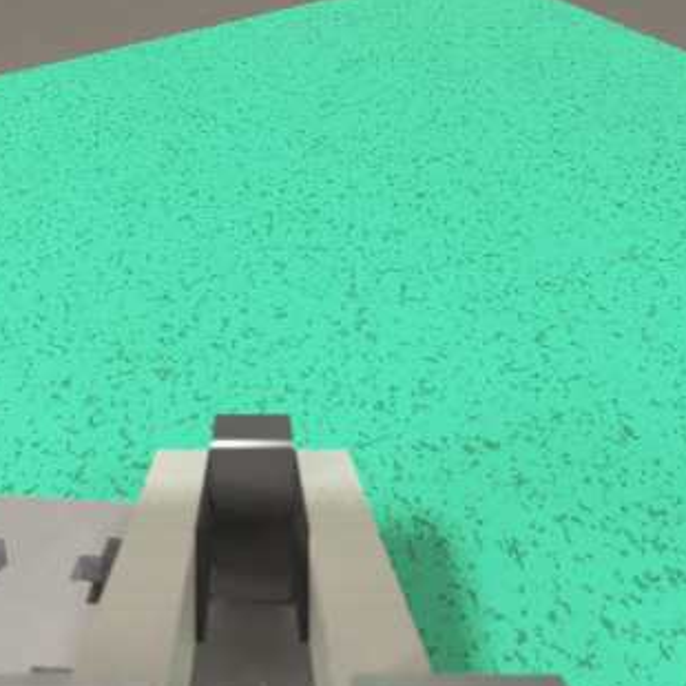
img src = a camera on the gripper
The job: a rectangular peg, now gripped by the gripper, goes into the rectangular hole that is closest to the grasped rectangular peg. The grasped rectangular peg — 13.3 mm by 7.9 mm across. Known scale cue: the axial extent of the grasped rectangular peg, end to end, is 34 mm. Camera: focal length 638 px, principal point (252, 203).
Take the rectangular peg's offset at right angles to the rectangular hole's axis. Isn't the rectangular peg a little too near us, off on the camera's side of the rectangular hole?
Yes
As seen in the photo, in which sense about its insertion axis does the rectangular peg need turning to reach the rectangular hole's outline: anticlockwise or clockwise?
clockwise
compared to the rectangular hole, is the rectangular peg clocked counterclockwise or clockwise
counterclockwise
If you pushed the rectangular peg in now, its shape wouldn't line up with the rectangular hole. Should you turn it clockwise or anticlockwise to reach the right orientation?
Turn it clockwise.
